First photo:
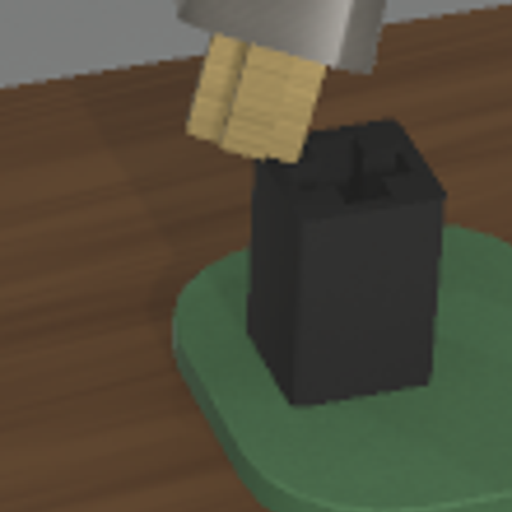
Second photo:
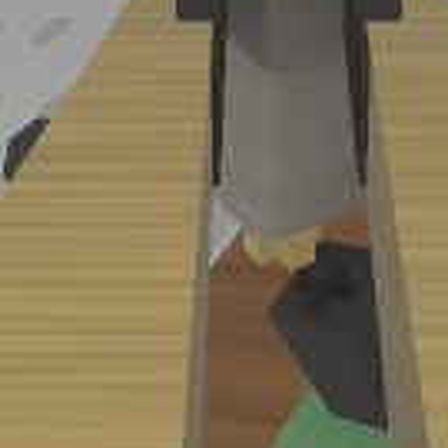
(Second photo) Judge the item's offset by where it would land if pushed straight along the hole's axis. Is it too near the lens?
No

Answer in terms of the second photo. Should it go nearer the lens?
Yes

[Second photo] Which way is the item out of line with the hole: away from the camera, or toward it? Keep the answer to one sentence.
It is out of line away from the camera.

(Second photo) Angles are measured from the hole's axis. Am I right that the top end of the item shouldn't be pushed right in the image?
Yes

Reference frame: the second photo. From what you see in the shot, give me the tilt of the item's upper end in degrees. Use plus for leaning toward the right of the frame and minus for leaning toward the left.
25°

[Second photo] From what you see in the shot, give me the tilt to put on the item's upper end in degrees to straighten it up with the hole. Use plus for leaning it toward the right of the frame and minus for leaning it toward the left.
-25°

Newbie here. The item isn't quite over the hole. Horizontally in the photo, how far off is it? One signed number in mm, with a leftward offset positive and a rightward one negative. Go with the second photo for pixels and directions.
+2.3 mm

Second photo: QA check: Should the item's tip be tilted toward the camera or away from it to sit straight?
The tip should be tilted 10° toward the camera.

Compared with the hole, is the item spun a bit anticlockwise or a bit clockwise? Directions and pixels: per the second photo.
clockwise

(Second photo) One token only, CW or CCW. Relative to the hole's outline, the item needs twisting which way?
CCW

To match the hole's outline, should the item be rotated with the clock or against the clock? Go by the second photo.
against
